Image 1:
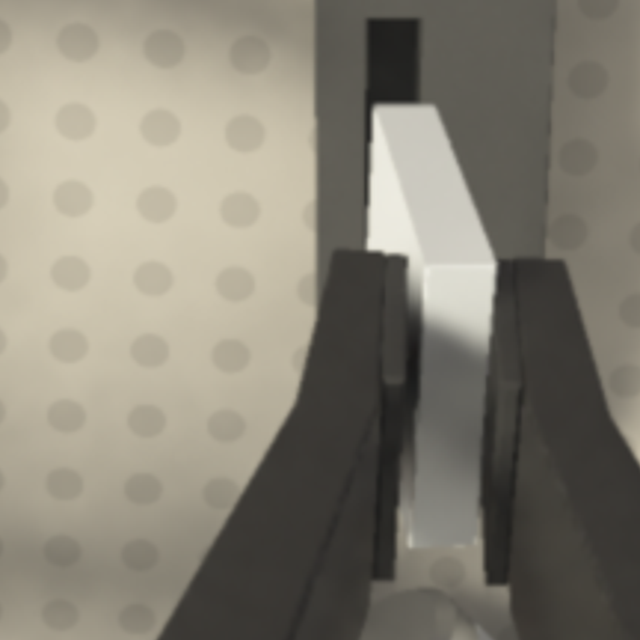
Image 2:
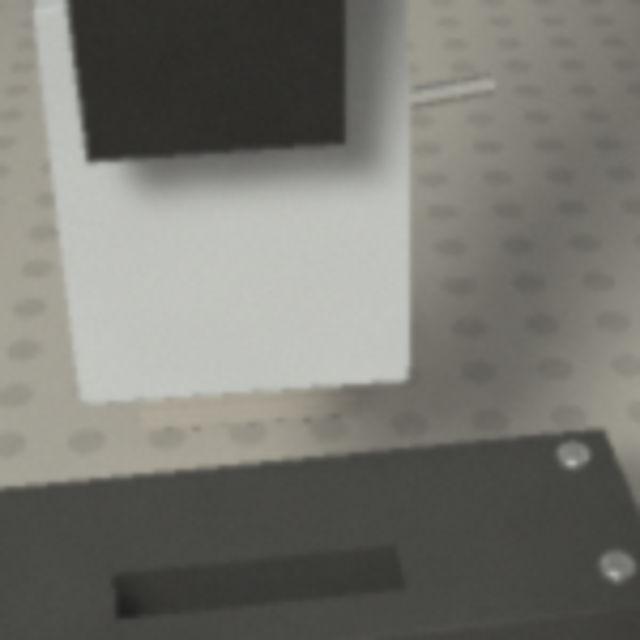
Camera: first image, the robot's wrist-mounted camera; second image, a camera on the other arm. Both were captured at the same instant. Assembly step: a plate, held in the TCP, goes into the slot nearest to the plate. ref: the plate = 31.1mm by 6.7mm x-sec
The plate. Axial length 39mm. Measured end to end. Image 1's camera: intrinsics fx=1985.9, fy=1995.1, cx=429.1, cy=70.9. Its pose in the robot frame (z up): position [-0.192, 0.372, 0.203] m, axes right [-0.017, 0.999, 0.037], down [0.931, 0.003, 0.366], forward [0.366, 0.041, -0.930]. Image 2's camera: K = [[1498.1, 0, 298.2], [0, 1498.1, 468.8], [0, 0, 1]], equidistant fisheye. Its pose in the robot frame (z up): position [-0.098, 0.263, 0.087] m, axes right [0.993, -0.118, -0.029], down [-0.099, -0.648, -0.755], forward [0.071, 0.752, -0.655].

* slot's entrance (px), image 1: (392, 134)
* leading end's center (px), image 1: (397, 230)
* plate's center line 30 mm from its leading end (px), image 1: (437, 364)
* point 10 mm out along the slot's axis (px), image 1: (394, 166)
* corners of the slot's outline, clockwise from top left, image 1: (365, 17), (422, 17), (418, 245), (364, 245)
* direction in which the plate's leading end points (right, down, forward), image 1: [-0.15, -0.37, 0.92]
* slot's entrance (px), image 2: (258, 581)
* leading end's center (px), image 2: (243, 375)
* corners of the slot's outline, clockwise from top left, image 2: (113, 573), (395, 544), (406, 589), (115, 619)
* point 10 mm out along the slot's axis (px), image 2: (253, 514)
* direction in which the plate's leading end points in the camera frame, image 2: [0.03, 0.82, 0.57]
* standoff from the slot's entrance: 28.1 mm
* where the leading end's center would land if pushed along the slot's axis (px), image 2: (257, 582)
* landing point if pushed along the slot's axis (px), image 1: (392, 133)
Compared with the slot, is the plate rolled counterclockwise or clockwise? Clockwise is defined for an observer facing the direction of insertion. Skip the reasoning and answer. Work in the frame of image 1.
clockwise
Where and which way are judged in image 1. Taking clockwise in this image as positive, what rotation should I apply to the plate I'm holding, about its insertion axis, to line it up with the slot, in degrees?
-2°
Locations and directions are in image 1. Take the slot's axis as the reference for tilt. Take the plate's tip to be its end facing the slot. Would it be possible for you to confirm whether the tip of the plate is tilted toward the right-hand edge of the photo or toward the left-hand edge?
It is tilted toward the left-hand edge.
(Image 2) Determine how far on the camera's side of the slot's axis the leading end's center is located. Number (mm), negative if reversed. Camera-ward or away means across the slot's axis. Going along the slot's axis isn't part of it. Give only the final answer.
0.0
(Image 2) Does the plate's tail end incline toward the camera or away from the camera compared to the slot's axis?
away
